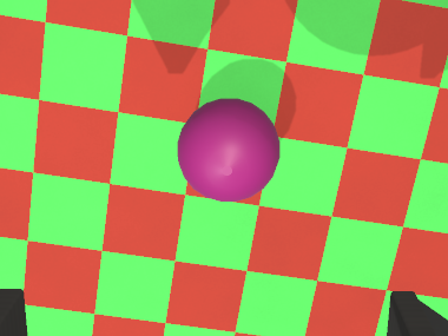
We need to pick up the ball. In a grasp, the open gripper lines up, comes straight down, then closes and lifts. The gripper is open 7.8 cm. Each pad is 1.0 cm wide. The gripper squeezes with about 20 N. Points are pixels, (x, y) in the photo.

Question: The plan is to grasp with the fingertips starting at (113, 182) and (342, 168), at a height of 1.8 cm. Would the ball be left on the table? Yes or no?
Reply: No
